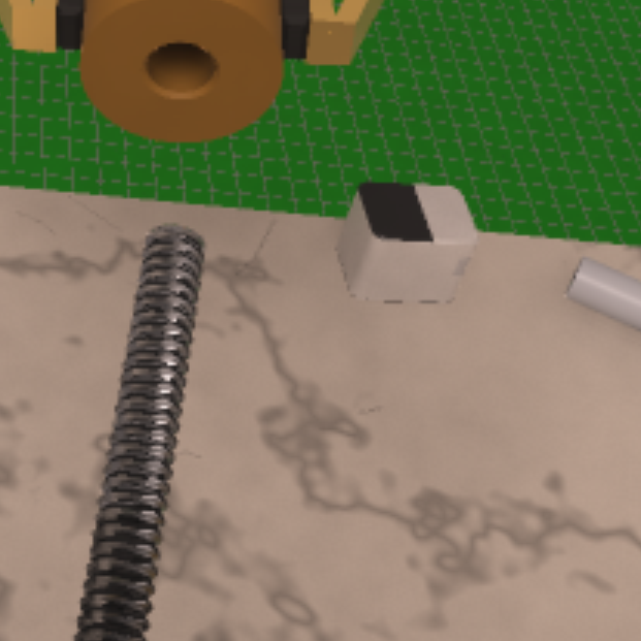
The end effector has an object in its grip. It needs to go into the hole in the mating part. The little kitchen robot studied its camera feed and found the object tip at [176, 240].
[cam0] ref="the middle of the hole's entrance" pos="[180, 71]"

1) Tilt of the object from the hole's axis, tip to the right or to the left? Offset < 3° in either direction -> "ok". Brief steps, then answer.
Tip at [176, 240]
20 mm back along its center line: [127, 536]
If it were straight, that would be at [169, 519]
The difference has a component of 41.6 px to the left
At about 18.24 px/mm, that's 41.6 / 18.24 = 2.3 mm
Its back end leans asin(2.3 / 20) = 7° that way, so its tip points to the right
Final answer: Right

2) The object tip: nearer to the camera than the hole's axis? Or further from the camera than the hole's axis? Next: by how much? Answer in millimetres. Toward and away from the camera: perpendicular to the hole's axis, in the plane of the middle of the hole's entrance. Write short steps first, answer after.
Tip at [176, 240], hole at [180, 71]
Gap along the axis ≈ 14.7 mm
Pushed straight in, it lands at [180, 82]
Its miss has a component of 11.4 px further from the camera
Scale that way ≈ 10.43 px/mm
Offset = 11.4 / 10.43 = 1.1 mm
Final answer: 1.1 mm further

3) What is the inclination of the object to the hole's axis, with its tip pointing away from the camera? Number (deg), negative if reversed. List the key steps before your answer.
If it were straight, the object would be seen about 49° from end-on
It's seen about 56° from end-on
Its back end leans 56 - 49 = 7° further from the camera, so its tip points nearer to the camera
Final answer: -7

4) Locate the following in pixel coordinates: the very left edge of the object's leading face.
[146, 236]

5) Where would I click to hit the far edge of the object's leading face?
[176, 257]

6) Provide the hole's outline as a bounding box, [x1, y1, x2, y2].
[146, 46, 214, 95]

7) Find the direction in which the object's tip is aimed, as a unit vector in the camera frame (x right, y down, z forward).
[0.20, -0.74, 0.64]

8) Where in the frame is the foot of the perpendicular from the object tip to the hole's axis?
[176, 229]
